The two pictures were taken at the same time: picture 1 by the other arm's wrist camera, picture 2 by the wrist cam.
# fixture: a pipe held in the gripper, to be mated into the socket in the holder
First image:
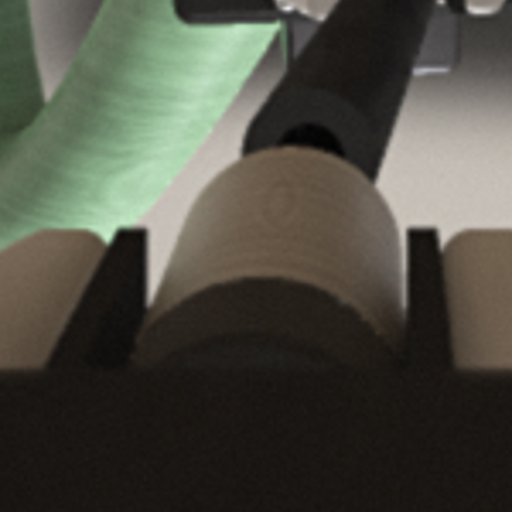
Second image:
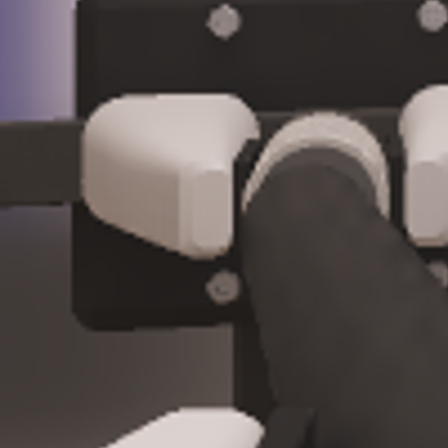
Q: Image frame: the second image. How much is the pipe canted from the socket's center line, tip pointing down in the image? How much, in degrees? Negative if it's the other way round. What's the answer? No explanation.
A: 0
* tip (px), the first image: (309, 158)
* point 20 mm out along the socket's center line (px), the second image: (311, 233)
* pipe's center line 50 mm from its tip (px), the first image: (366, 47)

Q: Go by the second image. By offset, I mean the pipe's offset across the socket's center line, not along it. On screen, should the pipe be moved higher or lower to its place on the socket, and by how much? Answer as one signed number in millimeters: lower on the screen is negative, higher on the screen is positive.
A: -2 mm

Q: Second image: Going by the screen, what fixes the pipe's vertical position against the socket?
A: Bring it lower
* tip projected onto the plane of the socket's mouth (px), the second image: (316, 193)

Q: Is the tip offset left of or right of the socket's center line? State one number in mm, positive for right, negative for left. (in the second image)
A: 0
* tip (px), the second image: (307, 233)
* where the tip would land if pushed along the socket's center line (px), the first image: (290, 278)
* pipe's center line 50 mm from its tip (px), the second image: (355, 328)
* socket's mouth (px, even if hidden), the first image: (290, 257)

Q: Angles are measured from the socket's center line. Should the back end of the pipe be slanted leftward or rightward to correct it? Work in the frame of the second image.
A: It should be slanted leftward.

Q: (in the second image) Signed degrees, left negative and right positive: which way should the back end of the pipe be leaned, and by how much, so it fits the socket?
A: -6°
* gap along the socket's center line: 30 mm
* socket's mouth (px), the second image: (316, 207)
